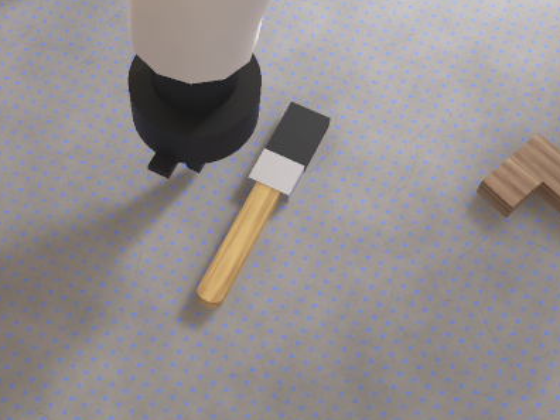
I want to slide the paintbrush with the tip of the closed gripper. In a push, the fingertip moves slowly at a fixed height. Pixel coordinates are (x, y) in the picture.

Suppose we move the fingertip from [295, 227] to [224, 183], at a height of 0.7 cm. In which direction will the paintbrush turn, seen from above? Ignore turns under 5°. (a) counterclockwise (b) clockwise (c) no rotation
b

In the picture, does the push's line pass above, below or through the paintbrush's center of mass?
Below it

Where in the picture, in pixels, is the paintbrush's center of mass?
[266, 193]
